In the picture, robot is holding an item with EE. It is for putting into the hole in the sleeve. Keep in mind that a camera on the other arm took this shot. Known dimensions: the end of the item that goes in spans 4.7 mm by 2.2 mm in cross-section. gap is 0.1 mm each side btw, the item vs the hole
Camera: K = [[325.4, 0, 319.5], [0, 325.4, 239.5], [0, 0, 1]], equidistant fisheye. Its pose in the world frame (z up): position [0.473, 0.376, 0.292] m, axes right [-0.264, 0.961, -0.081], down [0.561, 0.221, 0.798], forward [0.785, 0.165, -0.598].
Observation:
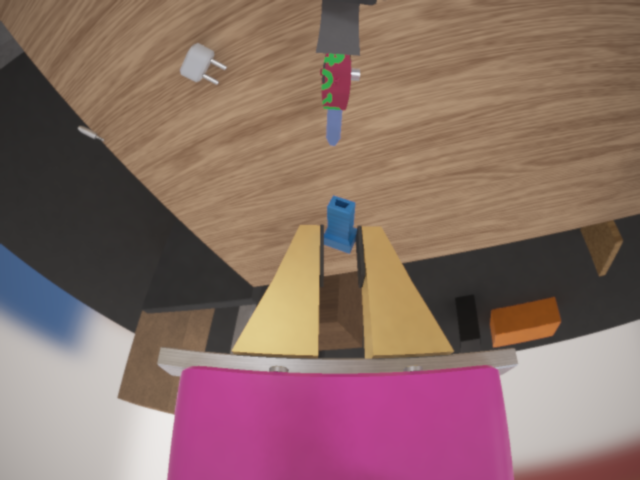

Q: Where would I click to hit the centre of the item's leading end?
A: (332,144)
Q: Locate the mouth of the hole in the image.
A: (341,203)
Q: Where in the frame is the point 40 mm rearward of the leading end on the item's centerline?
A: (339,26)
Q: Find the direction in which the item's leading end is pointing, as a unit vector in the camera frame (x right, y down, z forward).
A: [-0.03, 0.63, 0.77]
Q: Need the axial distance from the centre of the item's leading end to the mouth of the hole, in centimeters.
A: 0.99 cm
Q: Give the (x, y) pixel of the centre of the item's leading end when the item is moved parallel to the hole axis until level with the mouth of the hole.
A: (332,165)
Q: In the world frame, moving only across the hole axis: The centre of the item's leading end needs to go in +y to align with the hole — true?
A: Yes
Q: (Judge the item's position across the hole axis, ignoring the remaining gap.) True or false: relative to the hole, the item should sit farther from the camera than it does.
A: False
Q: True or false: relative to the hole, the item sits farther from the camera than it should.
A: True
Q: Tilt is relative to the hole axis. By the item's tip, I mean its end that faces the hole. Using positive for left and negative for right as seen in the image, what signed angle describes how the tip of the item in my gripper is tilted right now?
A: 3°
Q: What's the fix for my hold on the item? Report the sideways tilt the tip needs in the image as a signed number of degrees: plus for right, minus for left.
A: 3°
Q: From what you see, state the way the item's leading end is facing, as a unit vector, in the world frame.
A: [0.97, 0.24, 0.04]
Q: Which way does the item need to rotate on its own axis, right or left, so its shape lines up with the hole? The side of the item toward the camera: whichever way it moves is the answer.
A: Left
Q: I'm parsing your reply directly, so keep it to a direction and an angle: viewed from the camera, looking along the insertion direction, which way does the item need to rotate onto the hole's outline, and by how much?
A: clockwise 19°
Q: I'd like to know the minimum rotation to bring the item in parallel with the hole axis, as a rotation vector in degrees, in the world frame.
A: [-2, 8, 3]
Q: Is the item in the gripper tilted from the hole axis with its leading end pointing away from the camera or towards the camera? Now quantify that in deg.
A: Towards, 8°
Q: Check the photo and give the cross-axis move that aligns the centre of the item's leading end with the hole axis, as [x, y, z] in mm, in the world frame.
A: [0.5, 3.9, 17.1]
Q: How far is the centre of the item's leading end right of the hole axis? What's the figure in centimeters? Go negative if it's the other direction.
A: -0.29
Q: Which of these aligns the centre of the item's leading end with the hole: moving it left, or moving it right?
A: Right
